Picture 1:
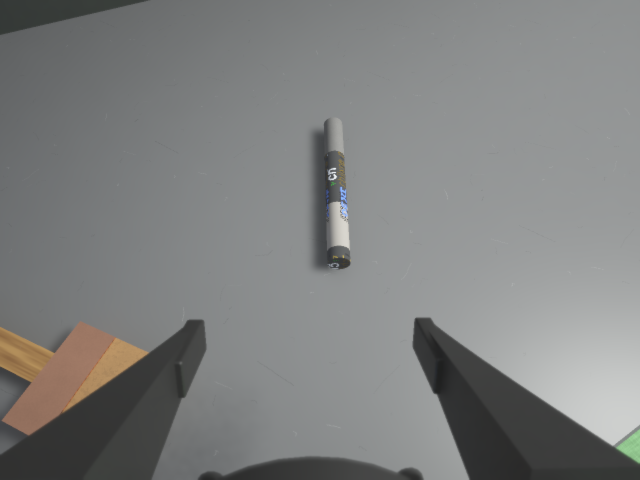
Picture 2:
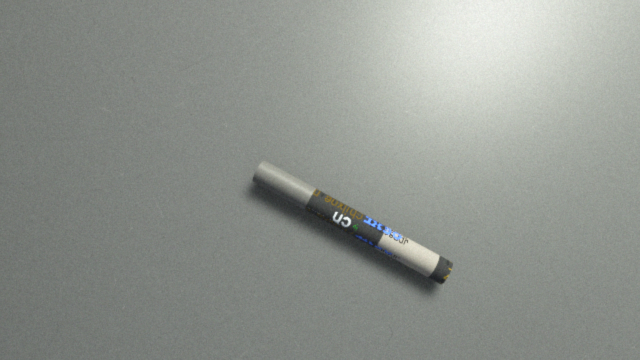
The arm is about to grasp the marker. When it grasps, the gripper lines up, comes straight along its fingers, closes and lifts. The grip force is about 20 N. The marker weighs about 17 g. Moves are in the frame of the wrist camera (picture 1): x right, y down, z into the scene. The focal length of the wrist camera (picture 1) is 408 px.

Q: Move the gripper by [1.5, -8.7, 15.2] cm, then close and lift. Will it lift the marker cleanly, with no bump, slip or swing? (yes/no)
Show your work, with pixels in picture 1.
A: Open fingertips: [282, 172] and [386, 172]
Their height above the table: 2.2 cm
Way in: clear.
Between the pads: nothing. They close 0.2 cm to the side of it.
Answer: no

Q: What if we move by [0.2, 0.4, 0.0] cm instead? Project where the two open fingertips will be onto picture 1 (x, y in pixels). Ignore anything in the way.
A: [211, 345] and [418, 343]

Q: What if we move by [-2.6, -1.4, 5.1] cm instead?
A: [183, 283] and [339, 282]

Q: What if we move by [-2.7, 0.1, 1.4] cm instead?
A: [148, 330] and [339, 328]

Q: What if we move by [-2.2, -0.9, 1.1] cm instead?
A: [159, 306] and [353, 304]

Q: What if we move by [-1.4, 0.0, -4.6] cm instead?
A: [105, 375] and [400, 371]

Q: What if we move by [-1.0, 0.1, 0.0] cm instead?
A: [180, 336] and [387, 334]

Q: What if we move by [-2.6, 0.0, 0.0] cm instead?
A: [137, 334] and [345, 332]
